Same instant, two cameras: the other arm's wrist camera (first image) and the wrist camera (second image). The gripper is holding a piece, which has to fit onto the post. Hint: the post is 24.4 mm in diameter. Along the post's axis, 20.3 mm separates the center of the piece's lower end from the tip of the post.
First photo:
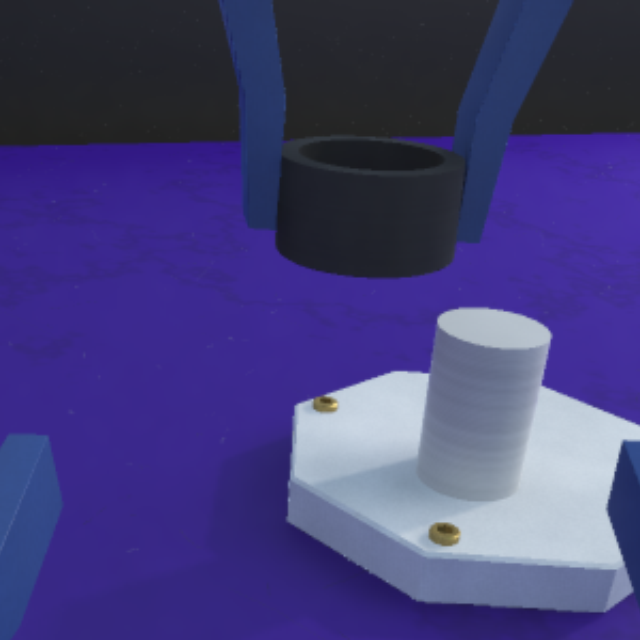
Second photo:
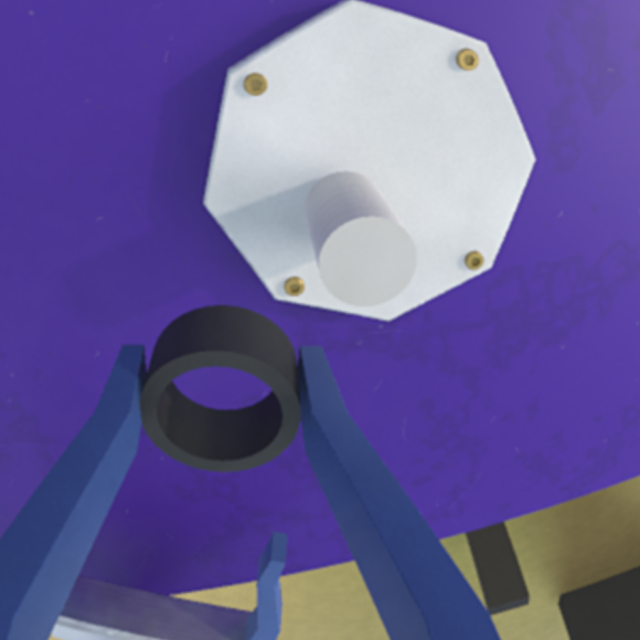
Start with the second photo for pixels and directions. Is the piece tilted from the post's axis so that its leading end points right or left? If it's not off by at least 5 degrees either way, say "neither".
neither
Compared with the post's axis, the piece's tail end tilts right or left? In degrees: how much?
Left, 1.9 degrees
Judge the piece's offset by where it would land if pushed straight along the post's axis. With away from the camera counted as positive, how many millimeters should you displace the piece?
-8.9 mm
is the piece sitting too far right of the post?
no
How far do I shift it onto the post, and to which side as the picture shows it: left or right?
36.8 mm to the right
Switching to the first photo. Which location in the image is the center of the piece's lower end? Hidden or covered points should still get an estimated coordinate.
[364, 250]
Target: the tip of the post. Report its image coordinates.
[494, 327]
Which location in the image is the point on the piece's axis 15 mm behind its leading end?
[371, 164]
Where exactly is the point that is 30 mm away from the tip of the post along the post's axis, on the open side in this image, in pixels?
[520, 182]
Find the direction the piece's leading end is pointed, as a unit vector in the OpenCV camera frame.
[-0.06, 0.85, 0.52]
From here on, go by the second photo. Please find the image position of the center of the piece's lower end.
[224, 366]
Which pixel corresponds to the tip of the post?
[368, 263]
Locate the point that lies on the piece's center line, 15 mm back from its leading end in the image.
[219, 411]
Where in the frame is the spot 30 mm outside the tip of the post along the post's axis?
[397, 332]
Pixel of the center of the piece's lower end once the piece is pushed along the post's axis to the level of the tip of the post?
[226, 318]
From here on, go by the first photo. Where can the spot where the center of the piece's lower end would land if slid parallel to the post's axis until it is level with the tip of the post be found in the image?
[354, 355]
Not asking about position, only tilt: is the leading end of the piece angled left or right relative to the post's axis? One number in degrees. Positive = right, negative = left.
1.8
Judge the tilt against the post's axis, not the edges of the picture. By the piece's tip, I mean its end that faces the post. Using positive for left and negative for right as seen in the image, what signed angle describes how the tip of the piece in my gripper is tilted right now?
-1.8°
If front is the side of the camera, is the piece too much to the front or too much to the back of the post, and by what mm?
Too much to the front, 26.5 mm.
